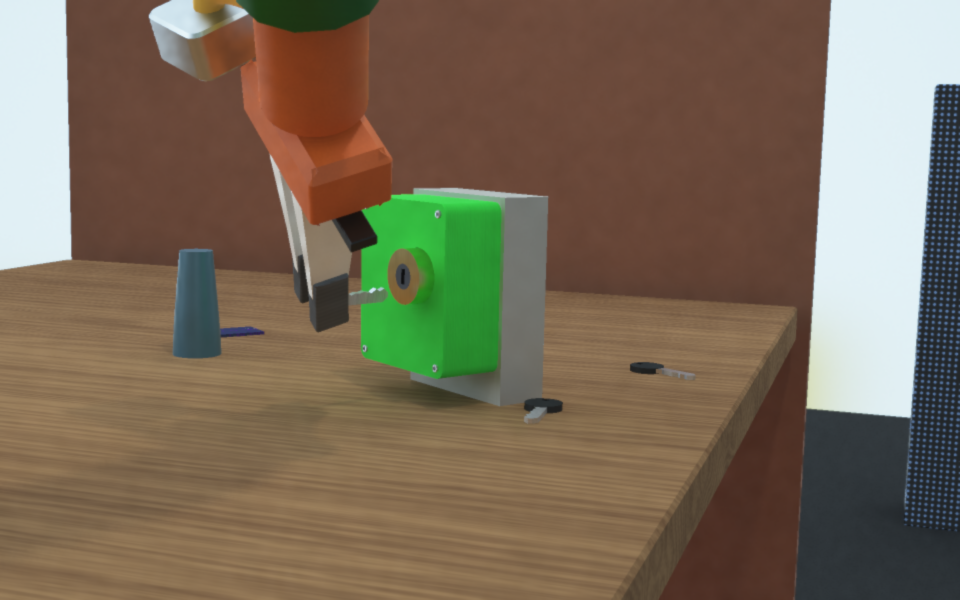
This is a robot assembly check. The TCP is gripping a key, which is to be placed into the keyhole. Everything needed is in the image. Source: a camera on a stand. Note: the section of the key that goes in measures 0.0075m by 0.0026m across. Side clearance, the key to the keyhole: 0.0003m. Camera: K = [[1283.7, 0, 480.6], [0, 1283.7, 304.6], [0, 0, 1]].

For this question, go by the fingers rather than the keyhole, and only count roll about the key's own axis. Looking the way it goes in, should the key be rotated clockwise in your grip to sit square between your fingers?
Yes
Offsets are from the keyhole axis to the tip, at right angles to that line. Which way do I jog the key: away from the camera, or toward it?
toward
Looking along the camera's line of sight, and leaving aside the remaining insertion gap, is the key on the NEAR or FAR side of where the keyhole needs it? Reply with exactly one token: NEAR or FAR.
FAR
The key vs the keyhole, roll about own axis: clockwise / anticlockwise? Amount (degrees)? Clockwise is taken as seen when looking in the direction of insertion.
Hard to tell from this view: probably between 34° clockwise and 5° clockwise. A closer look or another angle would help.
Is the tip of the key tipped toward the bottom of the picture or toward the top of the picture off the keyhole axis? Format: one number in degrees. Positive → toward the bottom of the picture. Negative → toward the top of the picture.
-1
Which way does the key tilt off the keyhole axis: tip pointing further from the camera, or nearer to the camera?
further
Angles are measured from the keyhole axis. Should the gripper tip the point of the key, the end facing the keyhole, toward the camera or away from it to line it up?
Toward the camera
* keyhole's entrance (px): [403, 276]
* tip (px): [386, 294]
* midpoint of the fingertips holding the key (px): [321, 306]
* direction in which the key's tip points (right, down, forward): [0.75, -0.08, 0.66]
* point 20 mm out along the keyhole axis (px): [370, 278]
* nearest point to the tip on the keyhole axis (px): [388, 277]
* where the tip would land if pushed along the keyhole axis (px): [400, 292]
